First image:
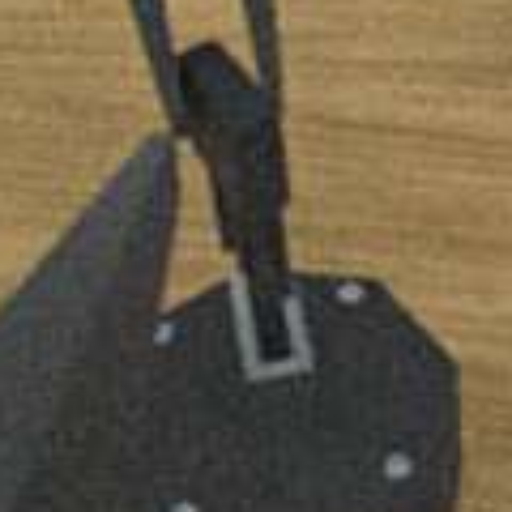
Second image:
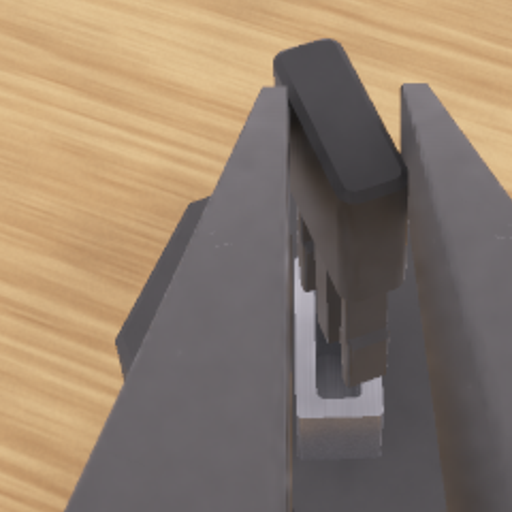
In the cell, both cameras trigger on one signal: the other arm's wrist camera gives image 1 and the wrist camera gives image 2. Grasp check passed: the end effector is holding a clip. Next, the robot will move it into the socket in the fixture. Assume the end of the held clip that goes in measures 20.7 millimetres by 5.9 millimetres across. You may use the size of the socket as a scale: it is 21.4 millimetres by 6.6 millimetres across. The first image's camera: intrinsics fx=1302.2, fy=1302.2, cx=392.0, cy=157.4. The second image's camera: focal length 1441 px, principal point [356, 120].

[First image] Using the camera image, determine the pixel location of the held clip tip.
[257, 272]

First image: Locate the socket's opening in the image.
[269, 319]

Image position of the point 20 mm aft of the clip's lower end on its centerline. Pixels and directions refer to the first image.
[244, 198]

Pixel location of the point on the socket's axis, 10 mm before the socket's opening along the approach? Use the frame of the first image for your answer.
[262, 285]

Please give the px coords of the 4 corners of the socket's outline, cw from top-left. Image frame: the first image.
[244, 282], [277, 276], [295, 358], [260, 366]

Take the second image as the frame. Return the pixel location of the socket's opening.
[337, 333]

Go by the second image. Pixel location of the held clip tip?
[342, 327]

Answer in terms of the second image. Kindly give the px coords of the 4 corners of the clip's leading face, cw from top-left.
[299, 282], [337, 269], [387, 374], [347, 388]

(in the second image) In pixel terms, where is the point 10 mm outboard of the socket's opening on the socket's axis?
[337, 298]

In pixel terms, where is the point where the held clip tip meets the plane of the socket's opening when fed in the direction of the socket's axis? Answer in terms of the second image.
[341, 359]

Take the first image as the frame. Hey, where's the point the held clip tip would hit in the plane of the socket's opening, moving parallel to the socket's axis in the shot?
[263, 303]

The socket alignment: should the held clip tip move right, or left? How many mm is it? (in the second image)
0.7 mm left

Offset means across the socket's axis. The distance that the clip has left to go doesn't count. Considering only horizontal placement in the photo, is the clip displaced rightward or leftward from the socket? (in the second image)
It's displaced rightward.

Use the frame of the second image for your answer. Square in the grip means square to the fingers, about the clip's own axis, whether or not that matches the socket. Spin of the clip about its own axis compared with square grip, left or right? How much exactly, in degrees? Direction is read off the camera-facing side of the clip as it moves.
20 degrees right

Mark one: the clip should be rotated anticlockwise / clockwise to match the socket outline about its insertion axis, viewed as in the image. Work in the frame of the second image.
clockwise

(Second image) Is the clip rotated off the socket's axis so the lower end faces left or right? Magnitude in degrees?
1 degree right

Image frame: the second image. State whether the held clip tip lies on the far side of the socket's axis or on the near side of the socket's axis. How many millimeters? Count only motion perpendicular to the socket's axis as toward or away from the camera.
4.3 mm to the near side

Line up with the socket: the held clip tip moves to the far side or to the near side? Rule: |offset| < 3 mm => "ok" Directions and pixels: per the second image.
far side
